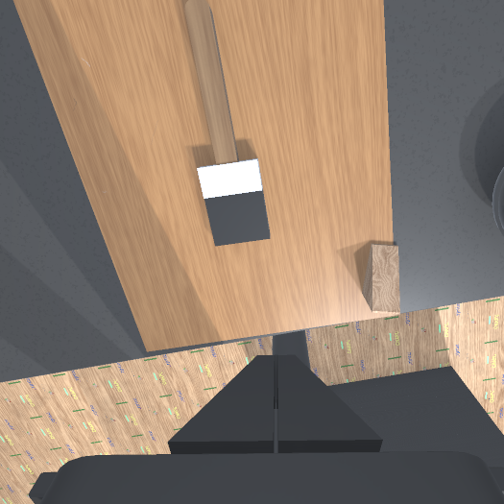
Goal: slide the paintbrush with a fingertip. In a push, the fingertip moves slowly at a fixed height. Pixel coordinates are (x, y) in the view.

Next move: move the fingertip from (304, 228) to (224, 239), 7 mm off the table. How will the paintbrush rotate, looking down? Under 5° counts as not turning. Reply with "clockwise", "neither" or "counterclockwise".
clockwise

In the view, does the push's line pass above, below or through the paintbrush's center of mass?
Below it

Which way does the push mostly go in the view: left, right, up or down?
left
